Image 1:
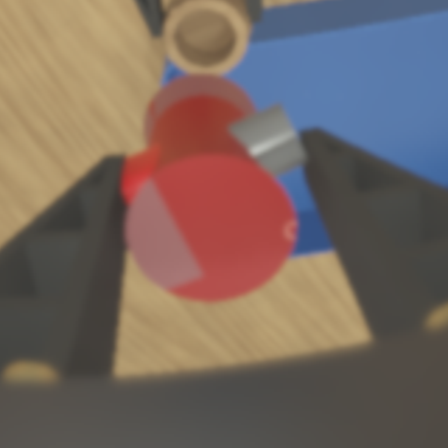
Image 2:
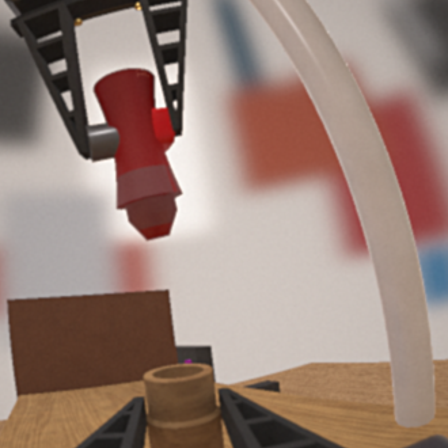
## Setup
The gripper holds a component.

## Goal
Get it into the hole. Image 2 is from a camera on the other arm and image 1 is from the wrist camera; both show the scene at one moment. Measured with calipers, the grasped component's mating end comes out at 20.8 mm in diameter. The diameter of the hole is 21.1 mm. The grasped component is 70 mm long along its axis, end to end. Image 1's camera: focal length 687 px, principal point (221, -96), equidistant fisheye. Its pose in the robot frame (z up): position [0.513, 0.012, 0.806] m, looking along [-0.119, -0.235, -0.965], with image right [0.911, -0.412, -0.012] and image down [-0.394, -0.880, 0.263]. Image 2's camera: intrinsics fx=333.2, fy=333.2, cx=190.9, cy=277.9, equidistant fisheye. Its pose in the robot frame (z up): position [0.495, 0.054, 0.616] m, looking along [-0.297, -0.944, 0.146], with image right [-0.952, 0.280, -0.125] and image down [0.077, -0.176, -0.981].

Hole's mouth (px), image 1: (205, 38)
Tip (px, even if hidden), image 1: (199, 109)
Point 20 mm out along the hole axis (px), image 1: (201, 61)
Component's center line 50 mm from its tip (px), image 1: (206, 185)
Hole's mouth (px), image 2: (177, 371)
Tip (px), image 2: (158, 238)
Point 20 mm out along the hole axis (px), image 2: (172, 323)
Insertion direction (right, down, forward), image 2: [0.11, 0.99, -0.04]
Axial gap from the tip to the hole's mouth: 54.7 mm
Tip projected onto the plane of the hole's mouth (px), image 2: (173, 372)
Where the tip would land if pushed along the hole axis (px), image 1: (210, 37)
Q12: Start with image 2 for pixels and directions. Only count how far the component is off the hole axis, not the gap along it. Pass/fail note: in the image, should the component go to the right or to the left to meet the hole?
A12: To the right
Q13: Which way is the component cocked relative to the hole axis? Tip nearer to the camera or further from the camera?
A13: Further
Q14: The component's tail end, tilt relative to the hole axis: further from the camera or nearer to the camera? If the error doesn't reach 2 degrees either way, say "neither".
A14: Nearer
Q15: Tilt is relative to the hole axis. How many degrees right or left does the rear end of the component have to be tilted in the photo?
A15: 7° right.
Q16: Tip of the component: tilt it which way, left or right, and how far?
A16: 7° to the left
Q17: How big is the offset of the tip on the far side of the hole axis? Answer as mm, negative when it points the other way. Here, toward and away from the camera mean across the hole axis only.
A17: 0.0
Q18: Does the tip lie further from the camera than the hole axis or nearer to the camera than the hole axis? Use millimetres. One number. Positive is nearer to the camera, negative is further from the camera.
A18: 0.0
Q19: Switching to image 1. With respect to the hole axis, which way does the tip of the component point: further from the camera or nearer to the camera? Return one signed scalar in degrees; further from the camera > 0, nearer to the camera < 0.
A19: 10
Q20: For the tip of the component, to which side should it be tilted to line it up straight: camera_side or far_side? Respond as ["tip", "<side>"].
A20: ["tip", "camera_side"]
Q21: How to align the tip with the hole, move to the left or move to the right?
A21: Left
